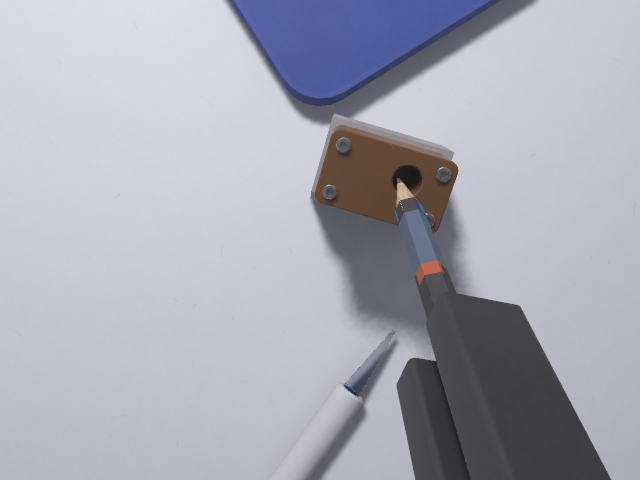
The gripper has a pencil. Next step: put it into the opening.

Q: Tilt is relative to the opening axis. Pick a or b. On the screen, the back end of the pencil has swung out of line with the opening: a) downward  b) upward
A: a

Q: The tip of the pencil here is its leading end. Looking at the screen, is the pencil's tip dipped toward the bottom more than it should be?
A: No

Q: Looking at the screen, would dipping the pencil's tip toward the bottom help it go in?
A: Yes

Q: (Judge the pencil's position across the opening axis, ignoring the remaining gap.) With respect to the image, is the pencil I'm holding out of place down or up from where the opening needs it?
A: up

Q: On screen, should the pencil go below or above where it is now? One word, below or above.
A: below

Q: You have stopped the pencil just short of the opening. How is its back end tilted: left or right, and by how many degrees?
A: Right, 5°

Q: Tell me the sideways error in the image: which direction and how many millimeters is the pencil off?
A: Left, 4 mm

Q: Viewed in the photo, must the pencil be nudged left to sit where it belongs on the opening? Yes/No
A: No
